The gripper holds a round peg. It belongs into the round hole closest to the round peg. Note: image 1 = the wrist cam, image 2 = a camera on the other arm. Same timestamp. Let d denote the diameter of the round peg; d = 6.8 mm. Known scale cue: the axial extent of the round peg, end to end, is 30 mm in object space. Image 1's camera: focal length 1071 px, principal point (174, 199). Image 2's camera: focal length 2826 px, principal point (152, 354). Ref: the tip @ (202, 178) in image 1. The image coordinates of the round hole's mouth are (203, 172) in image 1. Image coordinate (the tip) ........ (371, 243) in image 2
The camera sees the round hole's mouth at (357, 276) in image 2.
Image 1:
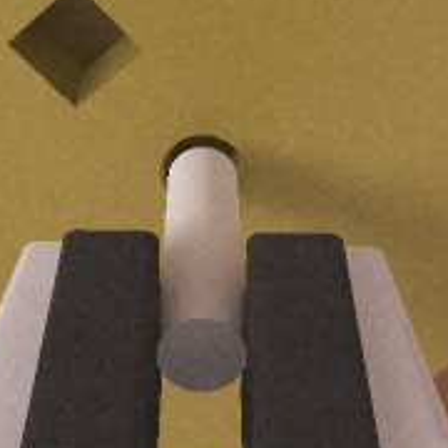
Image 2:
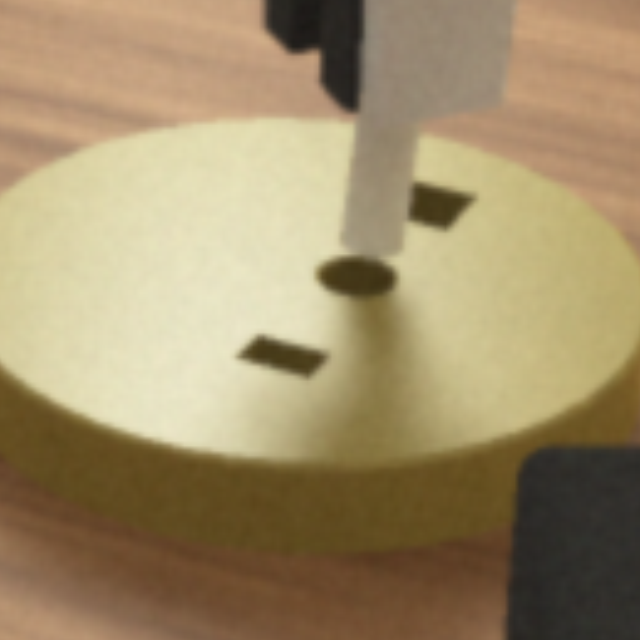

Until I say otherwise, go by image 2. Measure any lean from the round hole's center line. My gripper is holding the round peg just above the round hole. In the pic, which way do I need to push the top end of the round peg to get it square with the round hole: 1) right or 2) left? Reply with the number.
2

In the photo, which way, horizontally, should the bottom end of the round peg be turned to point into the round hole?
Right

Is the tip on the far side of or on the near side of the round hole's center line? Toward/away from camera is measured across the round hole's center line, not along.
far side

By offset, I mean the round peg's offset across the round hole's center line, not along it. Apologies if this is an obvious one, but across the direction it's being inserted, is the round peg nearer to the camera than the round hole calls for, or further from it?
further

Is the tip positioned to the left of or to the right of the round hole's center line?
right

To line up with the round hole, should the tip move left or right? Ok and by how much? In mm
1.3 mm left

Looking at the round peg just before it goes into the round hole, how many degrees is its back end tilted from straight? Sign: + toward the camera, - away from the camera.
-2°

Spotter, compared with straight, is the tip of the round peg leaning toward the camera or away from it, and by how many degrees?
Toward the camera, 2°
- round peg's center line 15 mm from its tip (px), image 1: (202, 255)
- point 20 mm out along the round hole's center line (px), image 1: (202, 290)
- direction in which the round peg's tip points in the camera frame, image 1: [0.03, -0.46, 0.89]
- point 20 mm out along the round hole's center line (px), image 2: (367, 107)
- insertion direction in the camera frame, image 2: [-0.01, 0.86, 0.52]
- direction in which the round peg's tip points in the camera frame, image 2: [-0.09, 0.86, 0.50]
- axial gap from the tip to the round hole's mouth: 3.7 mm
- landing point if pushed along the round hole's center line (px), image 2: (369, 273)
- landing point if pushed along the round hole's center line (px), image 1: (203, 160)

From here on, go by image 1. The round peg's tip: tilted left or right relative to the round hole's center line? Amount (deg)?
0°
